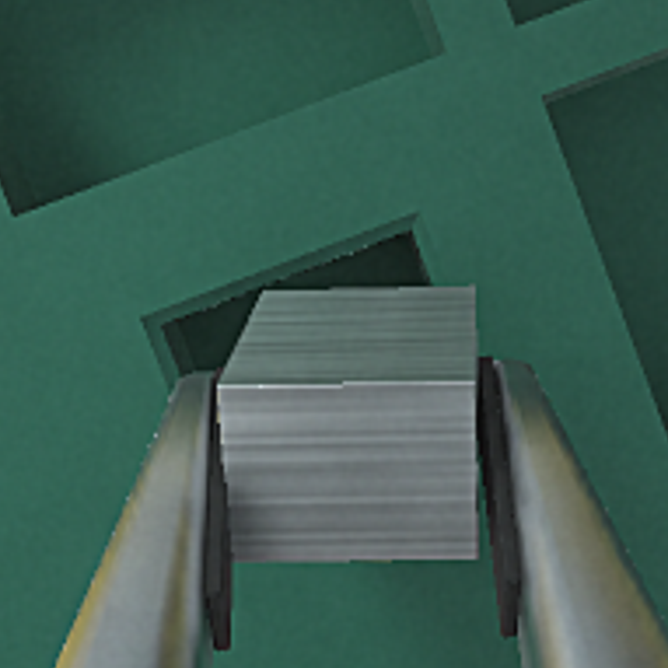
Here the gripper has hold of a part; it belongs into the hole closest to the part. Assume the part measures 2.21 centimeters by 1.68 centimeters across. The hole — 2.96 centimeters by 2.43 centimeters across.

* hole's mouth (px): (325, 380)
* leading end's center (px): (372, 364)
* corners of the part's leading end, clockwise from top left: (263, 290), (475, 285), (479, 436), (274, 439)
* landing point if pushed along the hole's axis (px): (371, 360)
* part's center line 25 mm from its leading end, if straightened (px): (376, 382)
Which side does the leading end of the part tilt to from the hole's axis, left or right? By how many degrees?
right, 5°
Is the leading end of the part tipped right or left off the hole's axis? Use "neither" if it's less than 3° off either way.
right
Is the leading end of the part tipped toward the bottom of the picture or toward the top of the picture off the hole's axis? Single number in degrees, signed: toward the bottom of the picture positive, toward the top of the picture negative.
-16
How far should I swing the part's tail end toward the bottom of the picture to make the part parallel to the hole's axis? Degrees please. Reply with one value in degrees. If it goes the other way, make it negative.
-16
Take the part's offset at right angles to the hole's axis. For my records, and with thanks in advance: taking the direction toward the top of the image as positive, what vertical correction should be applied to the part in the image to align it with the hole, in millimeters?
-2.2 mm
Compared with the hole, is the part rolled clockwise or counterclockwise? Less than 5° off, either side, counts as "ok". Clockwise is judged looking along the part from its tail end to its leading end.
clockwise
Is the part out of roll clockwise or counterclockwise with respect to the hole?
clockwise
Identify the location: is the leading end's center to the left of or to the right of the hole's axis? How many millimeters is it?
right, 5.1 mm
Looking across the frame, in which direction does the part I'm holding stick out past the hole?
To the right.
